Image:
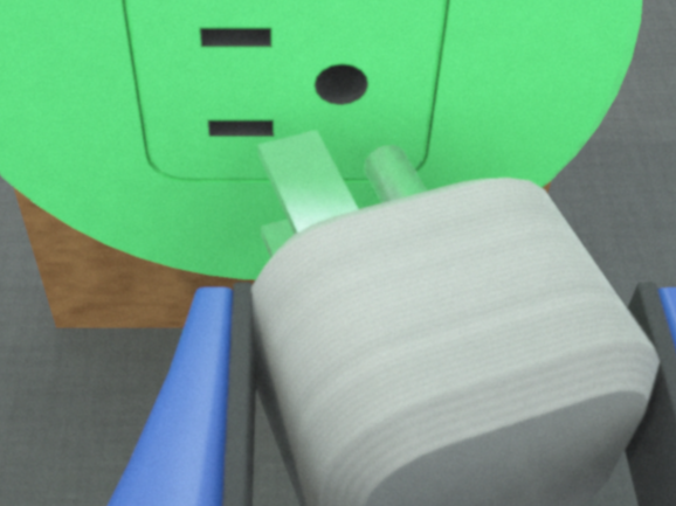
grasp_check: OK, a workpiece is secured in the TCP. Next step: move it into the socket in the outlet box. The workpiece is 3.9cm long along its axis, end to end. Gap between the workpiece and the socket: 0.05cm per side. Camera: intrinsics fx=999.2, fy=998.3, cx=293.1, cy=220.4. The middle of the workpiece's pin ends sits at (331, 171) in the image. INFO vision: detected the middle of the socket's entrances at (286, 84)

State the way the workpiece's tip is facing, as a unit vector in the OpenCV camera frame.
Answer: [-0.33, -0.72, 0.61]
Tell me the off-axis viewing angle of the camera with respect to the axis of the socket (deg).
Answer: 41
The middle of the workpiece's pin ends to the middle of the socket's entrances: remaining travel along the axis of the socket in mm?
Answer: 6.6 mm
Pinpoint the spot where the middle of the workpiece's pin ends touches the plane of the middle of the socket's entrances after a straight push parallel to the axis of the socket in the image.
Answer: (330, 128)
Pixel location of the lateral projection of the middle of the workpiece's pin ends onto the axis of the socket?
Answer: (286, 127)
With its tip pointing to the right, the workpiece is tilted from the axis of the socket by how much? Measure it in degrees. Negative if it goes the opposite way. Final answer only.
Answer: -19
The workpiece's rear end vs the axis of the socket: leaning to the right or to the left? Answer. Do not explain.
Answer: Right
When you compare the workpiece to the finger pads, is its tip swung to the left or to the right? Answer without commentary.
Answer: Left
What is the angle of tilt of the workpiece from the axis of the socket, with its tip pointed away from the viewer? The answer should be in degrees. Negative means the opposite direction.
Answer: -1
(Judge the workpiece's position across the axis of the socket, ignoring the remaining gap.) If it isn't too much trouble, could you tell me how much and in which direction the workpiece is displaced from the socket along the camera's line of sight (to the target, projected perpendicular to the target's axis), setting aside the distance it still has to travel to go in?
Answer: 6.5 mm away from the camera
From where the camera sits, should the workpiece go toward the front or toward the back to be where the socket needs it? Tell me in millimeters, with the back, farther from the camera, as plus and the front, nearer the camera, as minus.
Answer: -6.5 mm
